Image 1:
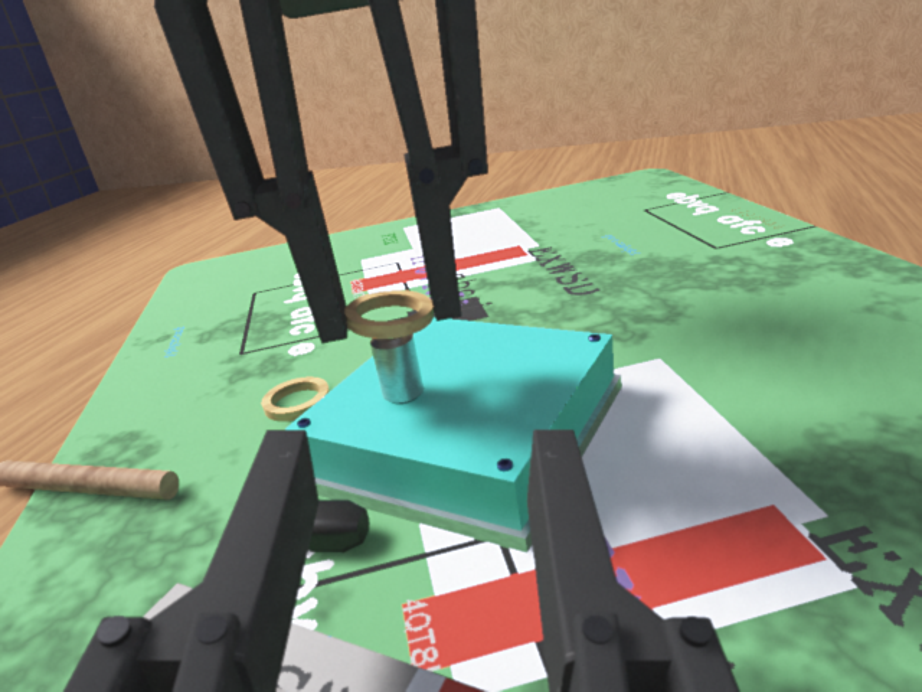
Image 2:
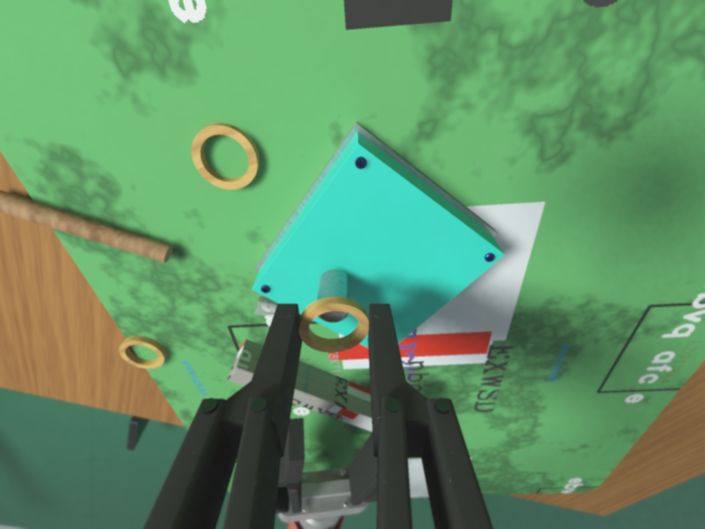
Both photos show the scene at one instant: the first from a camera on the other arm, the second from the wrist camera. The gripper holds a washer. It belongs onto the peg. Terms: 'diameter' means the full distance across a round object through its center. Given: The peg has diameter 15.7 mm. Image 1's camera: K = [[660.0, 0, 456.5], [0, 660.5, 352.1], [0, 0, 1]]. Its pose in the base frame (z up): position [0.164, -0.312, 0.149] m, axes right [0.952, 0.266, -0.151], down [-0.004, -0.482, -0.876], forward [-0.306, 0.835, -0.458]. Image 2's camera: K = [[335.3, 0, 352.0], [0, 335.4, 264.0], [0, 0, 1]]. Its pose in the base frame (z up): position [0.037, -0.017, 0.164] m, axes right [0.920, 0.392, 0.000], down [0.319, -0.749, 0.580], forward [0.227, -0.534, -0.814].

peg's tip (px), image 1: (390, 333)
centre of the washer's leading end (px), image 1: (390, 319)
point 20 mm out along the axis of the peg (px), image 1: (378, 281)
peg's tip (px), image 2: (332, 313)
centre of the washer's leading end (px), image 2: (333, 321)
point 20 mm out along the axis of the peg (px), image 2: (329, 347)
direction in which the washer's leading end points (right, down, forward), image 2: [-0.11, -0.59, 0.80]
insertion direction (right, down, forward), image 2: [0.00, -0.58, 0.81]
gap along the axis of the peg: 5.3 mm
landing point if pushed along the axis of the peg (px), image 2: (334, 313)
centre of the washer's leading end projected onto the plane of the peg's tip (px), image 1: (393, 333)

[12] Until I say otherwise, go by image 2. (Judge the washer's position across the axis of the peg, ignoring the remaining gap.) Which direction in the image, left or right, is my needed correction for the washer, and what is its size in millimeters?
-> Left, 0.9 mm

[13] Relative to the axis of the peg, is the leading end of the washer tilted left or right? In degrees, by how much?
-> left, 6°

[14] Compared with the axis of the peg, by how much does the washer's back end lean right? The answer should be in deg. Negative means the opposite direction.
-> 6
